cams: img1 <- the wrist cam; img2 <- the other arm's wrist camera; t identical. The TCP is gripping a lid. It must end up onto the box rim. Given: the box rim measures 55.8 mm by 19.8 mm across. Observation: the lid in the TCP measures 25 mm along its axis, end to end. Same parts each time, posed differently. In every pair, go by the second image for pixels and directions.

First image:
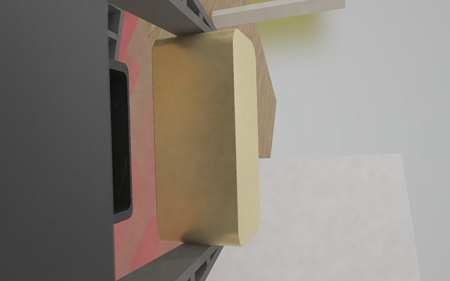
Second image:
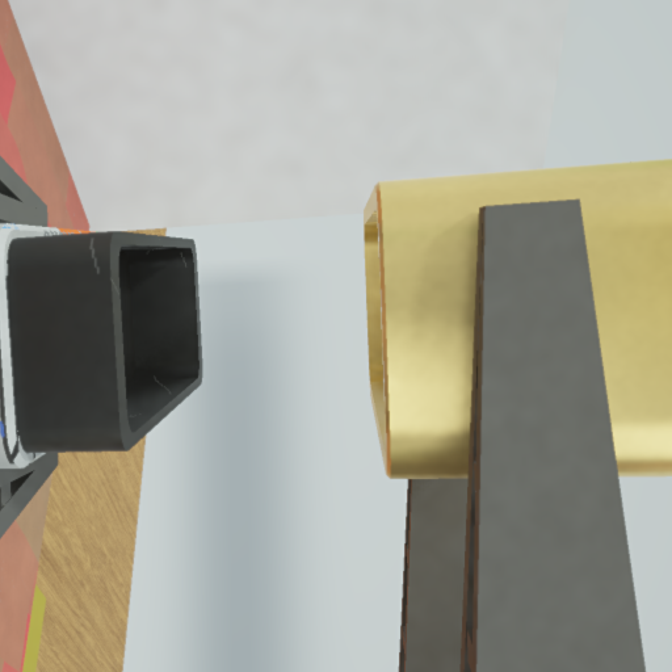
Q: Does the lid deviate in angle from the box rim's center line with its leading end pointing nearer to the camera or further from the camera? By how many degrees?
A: 0.0°
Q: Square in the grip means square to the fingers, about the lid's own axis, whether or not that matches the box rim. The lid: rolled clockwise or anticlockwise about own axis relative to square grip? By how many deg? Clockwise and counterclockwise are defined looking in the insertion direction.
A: 0.0°
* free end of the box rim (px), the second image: [167, 324]

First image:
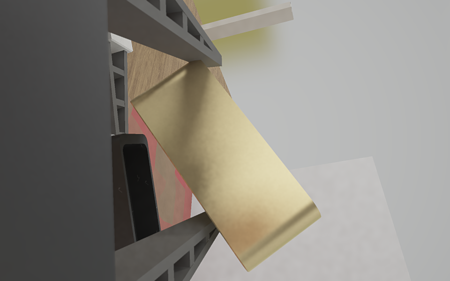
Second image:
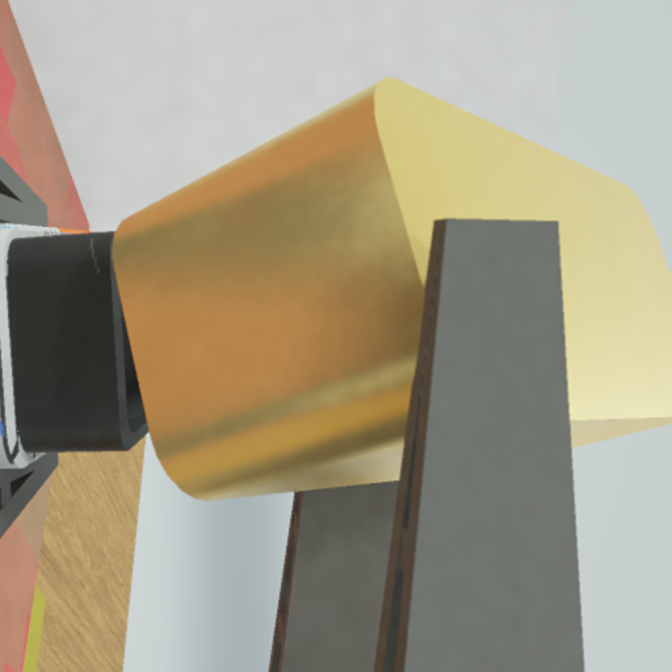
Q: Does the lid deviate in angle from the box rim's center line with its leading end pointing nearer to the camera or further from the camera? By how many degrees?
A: further, 28.6°
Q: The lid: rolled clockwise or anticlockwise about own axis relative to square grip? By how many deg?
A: clockwise, 20.7°
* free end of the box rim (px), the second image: [167, 324]

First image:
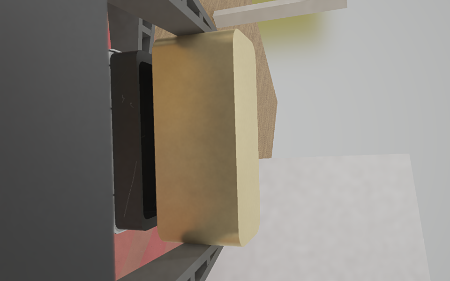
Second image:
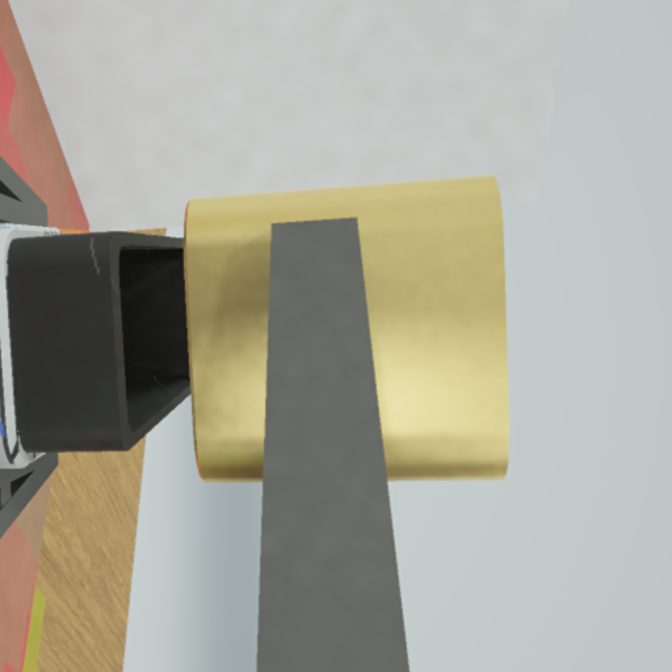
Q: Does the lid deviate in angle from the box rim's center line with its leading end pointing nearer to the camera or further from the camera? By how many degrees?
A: 0.0°
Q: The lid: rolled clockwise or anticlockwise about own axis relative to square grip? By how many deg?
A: 0.0°
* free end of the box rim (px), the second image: [167, 324]

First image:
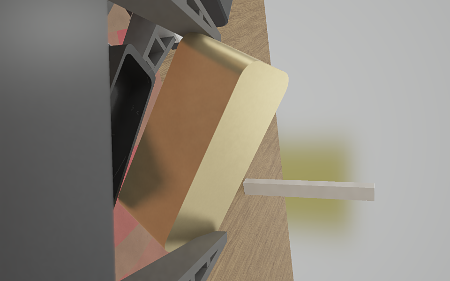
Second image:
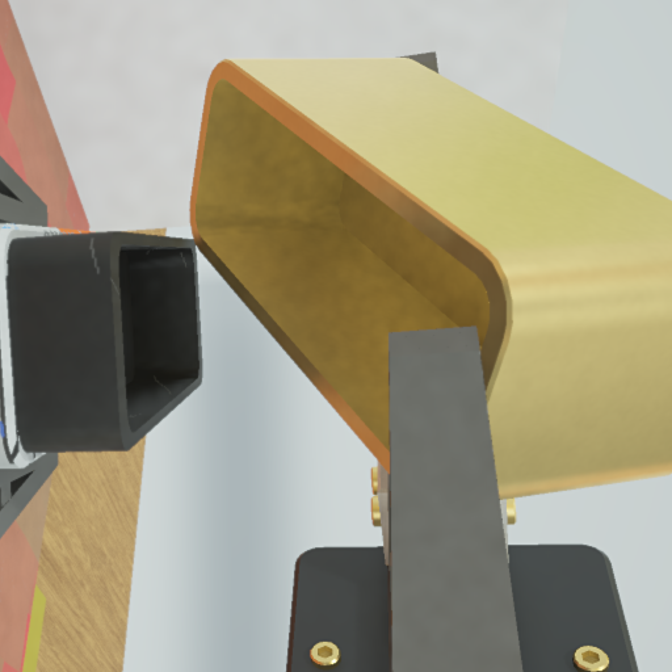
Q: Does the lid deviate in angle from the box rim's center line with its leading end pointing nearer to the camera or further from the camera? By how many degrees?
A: nearer, 30.7°
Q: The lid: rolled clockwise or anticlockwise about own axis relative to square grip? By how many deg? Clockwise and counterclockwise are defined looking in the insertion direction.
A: clockwise, 4.6°
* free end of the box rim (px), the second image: [167, 324]

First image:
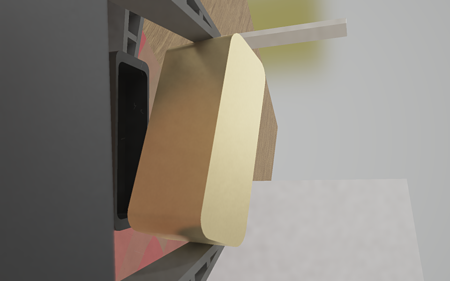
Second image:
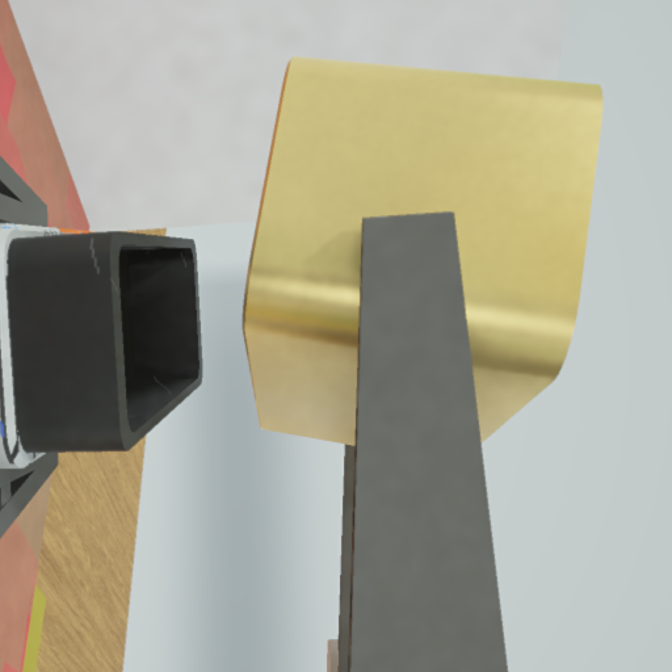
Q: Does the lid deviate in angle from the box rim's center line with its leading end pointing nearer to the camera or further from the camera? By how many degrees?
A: 0.0°
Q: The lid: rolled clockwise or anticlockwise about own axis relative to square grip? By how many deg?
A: clockwise, 22.6°
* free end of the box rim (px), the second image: [167, 324]

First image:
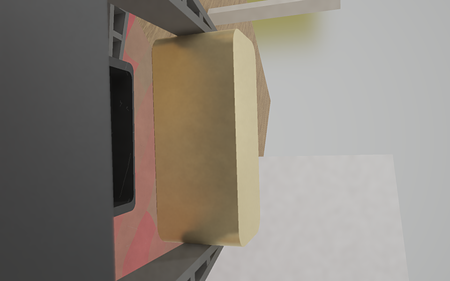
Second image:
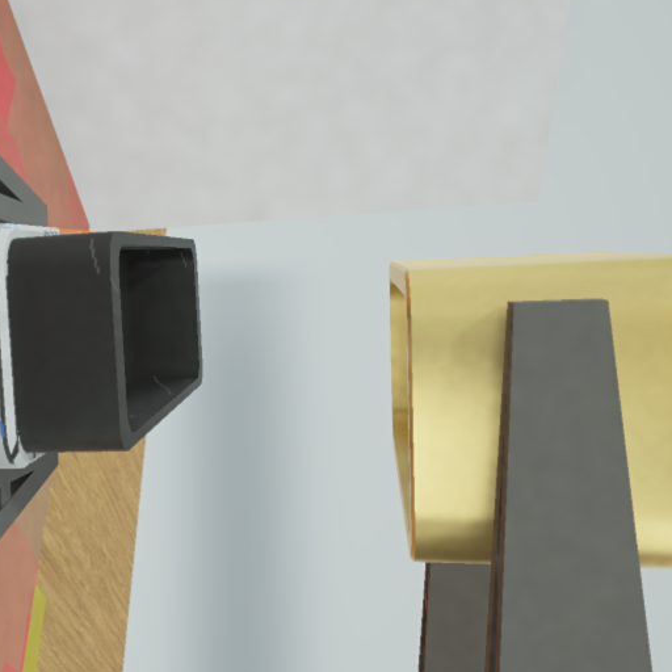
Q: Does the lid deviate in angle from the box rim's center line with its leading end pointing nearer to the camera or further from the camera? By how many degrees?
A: further, 1.0°
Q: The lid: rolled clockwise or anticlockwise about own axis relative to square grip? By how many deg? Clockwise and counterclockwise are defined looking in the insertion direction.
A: anticlockwise, 0.3°
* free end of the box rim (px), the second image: [167, 324]
